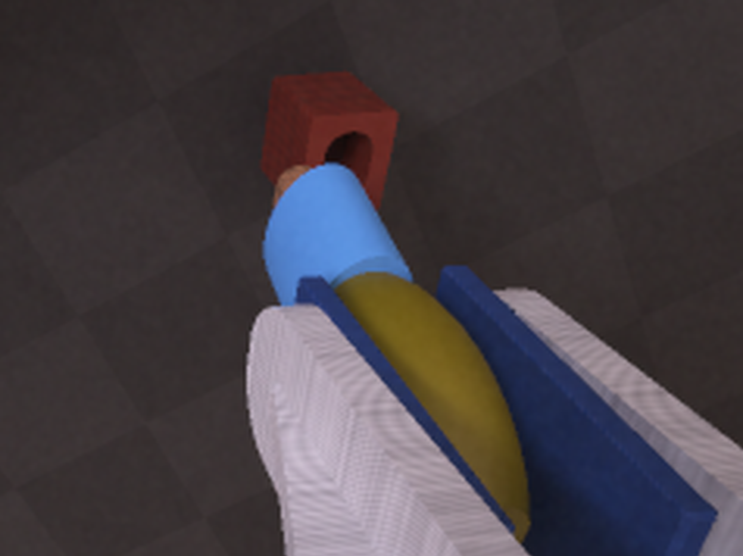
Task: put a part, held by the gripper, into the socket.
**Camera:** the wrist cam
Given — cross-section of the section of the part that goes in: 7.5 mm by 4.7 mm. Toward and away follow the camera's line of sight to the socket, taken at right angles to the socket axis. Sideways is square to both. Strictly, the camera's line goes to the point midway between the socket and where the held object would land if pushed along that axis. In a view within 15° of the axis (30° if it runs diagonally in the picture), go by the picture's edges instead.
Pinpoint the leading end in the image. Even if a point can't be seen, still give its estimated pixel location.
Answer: [294, 191]

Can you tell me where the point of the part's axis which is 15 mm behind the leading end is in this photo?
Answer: [332, 272]

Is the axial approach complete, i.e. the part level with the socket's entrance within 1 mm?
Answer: No

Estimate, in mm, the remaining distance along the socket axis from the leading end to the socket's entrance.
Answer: 6.3 mm

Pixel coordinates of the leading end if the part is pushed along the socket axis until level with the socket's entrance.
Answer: [277, 170]

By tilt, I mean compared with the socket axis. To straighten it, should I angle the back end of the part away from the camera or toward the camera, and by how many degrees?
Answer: Toward the camera, 6 degrees

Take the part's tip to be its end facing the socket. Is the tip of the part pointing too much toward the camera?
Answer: Yes

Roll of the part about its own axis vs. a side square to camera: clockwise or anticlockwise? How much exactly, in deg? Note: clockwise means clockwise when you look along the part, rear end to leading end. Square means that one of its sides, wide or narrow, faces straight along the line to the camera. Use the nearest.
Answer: 30° clockwise

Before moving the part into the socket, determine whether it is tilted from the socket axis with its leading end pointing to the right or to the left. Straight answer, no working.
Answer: Right

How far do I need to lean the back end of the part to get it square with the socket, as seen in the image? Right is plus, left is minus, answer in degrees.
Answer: 9°

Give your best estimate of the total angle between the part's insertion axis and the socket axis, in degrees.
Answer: 11
